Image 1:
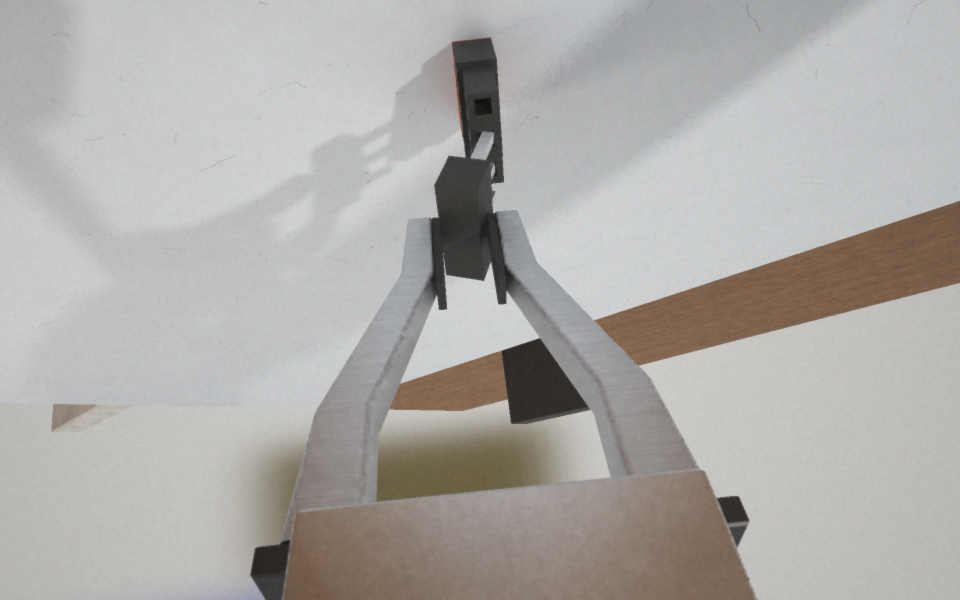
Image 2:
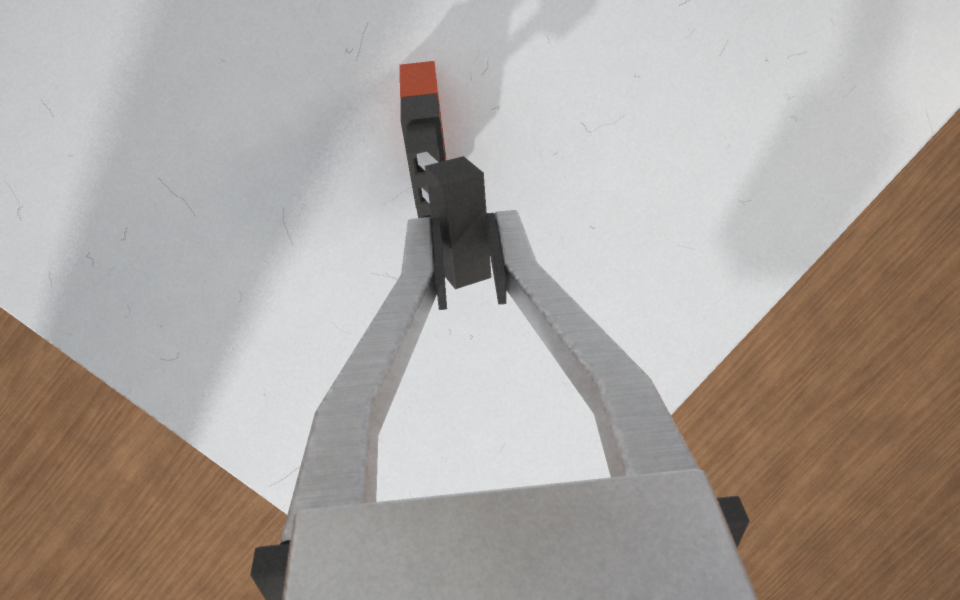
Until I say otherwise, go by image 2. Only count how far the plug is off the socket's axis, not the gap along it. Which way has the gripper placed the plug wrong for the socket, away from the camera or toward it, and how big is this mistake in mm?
Toward the camera, 6.2 mm.

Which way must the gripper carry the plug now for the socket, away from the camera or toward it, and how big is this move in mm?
Away from the camera, 6.2 mm.

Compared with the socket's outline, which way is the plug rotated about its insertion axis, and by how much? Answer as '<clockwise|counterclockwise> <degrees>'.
clockwise 2

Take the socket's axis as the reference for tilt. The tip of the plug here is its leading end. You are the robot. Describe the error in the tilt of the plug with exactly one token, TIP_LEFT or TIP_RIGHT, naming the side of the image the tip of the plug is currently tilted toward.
TIP_LEFT

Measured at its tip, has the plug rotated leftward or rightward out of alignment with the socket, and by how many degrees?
Leftward, 20°

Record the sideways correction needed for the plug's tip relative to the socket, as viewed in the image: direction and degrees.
Right, 20°

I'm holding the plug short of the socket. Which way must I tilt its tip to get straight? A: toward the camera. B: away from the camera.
A

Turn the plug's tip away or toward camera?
toward

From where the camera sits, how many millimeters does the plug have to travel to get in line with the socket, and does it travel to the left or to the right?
0.6 mm, to the right

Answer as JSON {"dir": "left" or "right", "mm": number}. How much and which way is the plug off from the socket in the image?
{"dir": "left", "mm": 0.6}
